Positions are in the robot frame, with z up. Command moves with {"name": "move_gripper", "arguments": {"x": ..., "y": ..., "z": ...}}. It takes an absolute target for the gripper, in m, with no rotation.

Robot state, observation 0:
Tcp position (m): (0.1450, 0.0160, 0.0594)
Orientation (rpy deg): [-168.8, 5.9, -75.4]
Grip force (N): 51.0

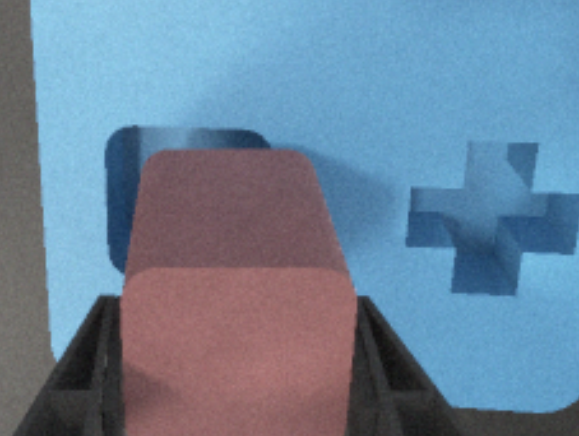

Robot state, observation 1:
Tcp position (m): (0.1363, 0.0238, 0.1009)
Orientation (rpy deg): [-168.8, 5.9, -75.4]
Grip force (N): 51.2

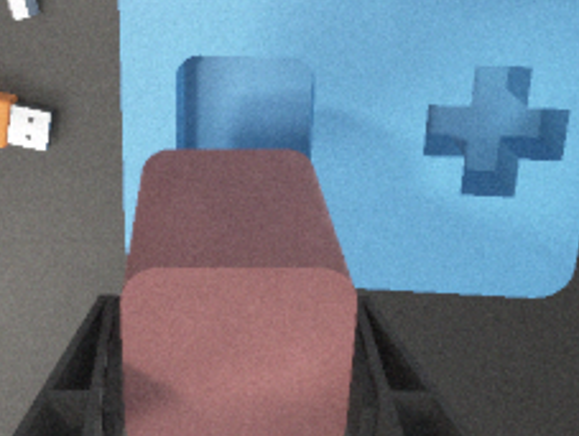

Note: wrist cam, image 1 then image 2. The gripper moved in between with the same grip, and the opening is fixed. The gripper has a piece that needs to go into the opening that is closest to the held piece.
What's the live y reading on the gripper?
0.0238 m
